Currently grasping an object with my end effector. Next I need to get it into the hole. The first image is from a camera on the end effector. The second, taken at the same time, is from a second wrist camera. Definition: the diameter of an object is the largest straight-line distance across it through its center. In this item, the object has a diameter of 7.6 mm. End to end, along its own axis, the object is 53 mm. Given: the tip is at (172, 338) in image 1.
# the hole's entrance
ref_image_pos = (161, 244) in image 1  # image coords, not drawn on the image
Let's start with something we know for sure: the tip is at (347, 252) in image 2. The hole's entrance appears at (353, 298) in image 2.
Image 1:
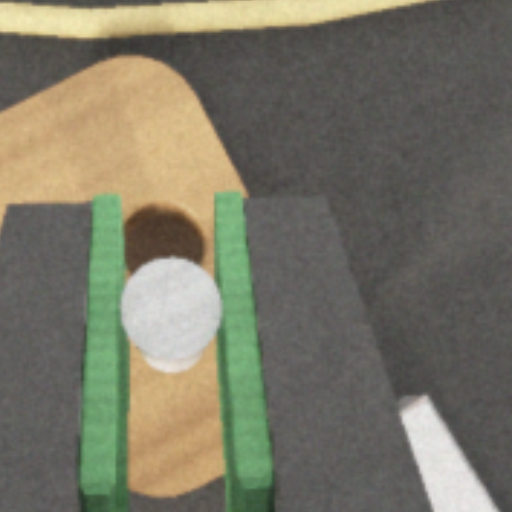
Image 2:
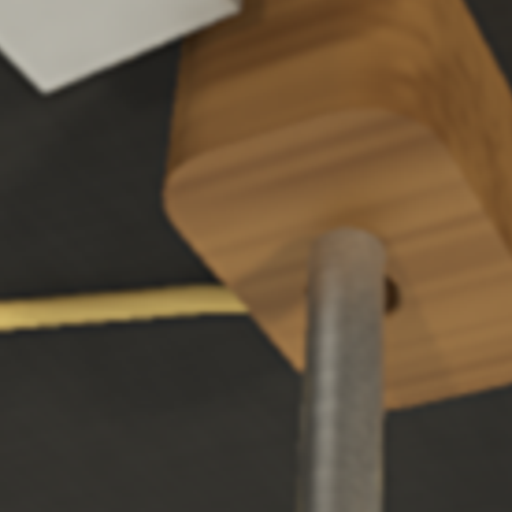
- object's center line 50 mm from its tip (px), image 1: (171, 311)
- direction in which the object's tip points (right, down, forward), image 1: [-0.08, 0.01, 1.00]
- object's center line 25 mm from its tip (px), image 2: (340, 468)
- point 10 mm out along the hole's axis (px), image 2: (351, 375)
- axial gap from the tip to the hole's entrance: 0.26 cm
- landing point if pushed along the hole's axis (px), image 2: (347, 233)
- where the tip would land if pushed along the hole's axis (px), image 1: (172, 339)

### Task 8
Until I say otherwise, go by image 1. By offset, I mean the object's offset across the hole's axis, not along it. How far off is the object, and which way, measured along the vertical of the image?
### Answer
10.9 mm toward the bottom

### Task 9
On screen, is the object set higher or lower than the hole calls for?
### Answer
lower

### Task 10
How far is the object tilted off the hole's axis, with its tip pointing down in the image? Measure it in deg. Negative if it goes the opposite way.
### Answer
0.0

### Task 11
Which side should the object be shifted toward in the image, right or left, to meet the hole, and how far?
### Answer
Left, 1.2 mm

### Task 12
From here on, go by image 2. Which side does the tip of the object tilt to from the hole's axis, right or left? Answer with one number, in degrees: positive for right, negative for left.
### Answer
0.0

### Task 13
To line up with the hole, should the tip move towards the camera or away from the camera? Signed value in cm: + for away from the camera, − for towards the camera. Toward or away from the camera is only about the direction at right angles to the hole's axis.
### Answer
+1.10

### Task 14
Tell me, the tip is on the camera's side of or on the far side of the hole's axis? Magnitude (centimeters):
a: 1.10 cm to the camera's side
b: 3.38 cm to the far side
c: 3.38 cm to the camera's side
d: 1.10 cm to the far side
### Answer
a
